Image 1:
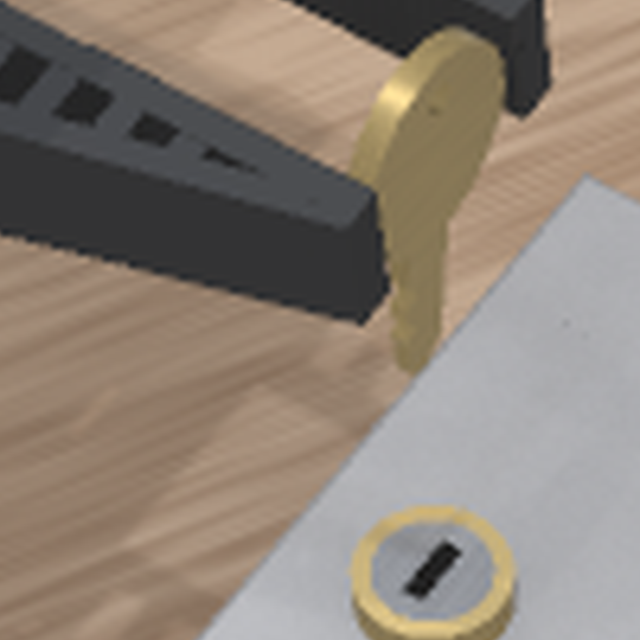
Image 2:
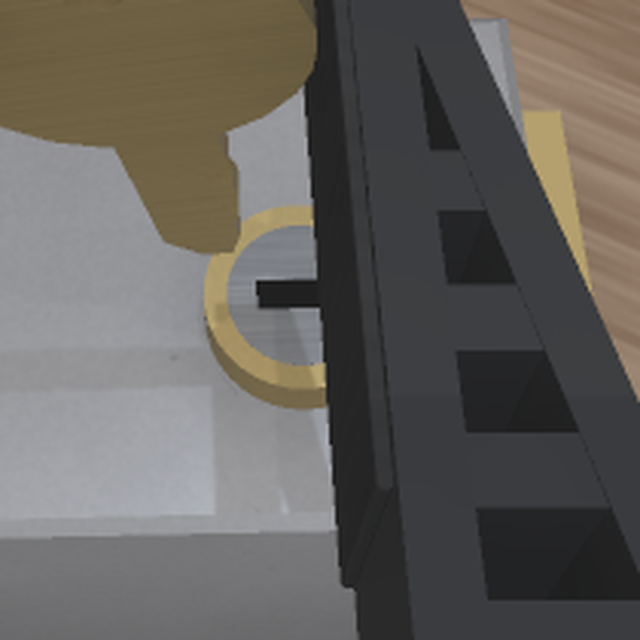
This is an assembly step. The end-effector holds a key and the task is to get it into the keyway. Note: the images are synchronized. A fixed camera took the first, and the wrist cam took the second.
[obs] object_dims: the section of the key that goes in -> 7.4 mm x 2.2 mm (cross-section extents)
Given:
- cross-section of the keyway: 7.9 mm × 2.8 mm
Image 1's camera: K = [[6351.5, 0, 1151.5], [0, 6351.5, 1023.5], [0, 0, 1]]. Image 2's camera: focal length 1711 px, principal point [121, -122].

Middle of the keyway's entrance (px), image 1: [432, 571]
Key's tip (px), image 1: [411, 367]
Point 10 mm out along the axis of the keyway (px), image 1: [428, 516]
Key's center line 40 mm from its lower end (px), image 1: [428, 79]
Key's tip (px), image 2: [218, 240]
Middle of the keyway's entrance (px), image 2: [300, 293]
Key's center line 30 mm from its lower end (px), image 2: [126, 42]
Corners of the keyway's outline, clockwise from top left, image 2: [256, 280], [344, 278], [346, 307], [257, 309]
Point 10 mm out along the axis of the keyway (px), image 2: [302, 245]
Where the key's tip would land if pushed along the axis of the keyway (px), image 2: [226, 359]
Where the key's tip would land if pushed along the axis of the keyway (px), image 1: [422, 503]
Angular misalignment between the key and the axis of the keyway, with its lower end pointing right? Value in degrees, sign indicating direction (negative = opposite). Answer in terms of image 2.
10
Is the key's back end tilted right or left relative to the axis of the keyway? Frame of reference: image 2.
Left
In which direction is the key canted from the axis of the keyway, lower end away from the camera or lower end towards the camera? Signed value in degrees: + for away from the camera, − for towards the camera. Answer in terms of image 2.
1
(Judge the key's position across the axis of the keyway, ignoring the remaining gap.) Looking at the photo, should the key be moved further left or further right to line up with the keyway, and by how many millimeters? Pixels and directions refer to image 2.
Further right, 6.7 mm
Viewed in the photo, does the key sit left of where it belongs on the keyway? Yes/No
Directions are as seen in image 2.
Yes
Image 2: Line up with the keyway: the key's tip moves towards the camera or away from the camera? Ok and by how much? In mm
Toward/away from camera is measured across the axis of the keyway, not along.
Away, 6.1 mm
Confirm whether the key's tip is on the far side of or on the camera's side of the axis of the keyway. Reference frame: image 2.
Camera's side
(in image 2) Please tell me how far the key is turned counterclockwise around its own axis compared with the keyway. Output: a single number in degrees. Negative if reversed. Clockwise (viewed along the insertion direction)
0
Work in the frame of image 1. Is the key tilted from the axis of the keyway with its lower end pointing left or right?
Left
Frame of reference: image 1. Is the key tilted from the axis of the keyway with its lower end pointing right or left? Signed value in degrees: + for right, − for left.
-6
